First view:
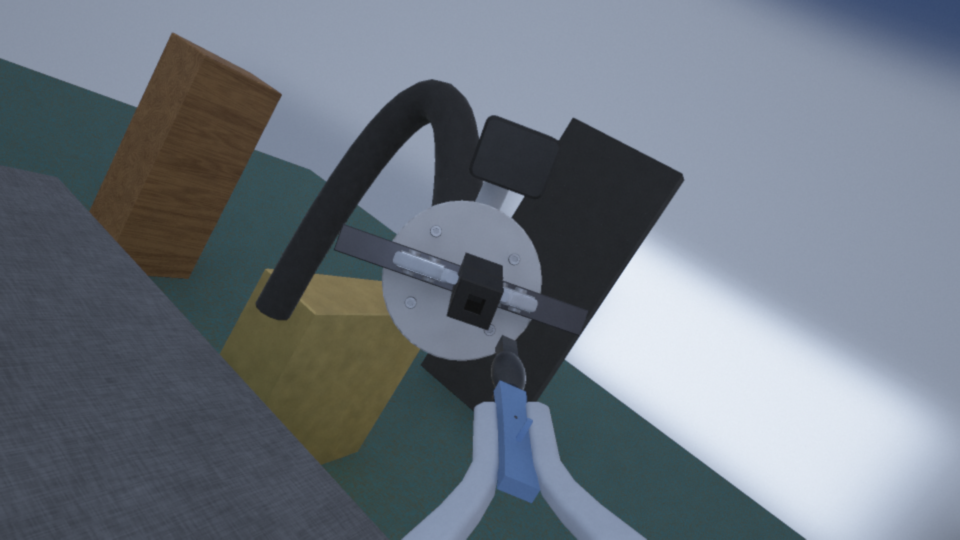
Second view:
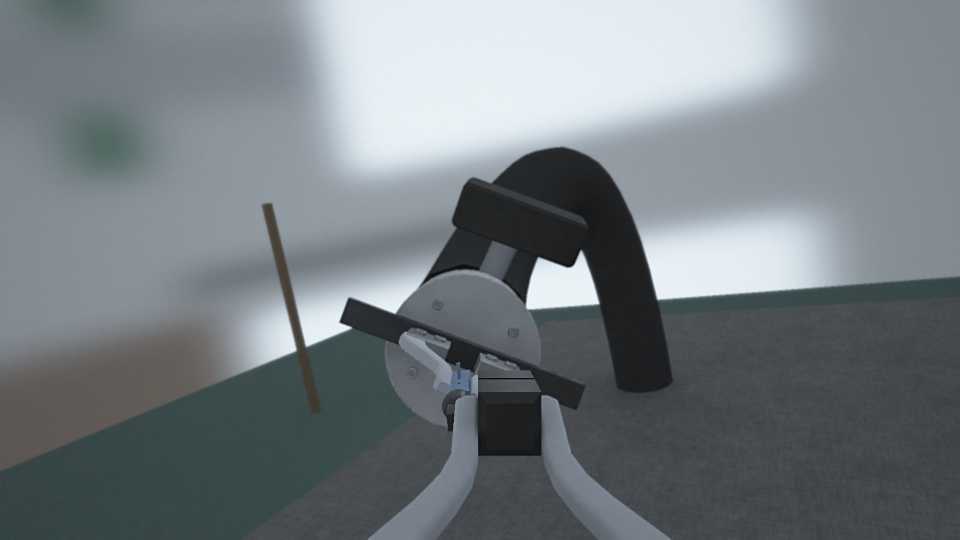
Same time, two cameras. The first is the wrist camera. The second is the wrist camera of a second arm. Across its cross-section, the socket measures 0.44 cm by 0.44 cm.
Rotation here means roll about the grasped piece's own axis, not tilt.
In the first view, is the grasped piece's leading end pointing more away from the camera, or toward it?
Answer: Away

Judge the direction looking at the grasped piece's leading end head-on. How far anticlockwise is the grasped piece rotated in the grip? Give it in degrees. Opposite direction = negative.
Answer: 26

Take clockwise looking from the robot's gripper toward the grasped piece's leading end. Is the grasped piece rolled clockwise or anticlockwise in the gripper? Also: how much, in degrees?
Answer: Clockwise, 26°

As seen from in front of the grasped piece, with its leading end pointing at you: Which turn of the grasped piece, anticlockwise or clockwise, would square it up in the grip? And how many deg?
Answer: Clockwise, 26°

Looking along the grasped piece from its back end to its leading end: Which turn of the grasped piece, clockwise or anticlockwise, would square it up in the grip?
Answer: Anticlockwise
